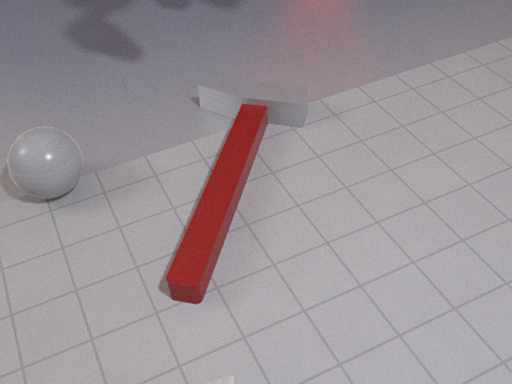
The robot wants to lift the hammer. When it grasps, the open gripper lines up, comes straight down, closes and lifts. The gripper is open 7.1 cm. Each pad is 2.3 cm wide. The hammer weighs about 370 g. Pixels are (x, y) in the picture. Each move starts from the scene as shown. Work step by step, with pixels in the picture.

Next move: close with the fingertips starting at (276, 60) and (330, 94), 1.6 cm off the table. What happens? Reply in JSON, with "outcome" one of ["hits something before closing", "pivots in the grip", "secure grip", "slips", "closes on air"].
Way in: clear.
Between the pads: nothing. They close 0.4 cm to the side of it.
Answer: {"outcome": "closes on air"}

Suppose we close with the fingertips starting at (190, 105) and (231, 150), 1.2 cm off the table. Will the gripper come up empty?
Way in: a finger hits the hammer at (222, 147).
Answer: Yes.

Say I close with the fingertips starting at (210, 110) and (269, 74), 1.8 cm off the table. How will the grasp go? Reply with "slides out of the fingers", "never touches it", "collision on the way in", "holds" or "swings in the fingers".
Way in: clear.
The fingers overlap it by 0.6 cm from their tips.
Width at the pads: 3.2 cm
Once gripped, the pads press on it about 10° from head-on.
Weight: about 370 g
Center of mass: (258, 111), 2.4 cm horizontally from the middle of where it's gripped
The pads can hold that.
Answer: holds

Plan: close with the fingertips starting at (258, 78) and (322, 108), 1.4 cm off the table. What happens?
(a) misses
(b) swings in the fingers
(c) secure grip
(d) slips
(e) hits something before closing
Way in: clear.
The fingers overlap it by 1.0 cm from their tips.
They meet a corner or a slope.
That's too steep for friction to hold.
Answer: d

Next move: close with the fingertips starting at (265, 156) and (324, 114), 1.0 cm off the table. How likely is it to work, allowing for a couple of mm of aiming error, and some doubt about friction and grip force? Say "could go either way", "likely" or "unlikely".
Way in: a finger hits the hammer at (253, 143).
Answer: unlikely
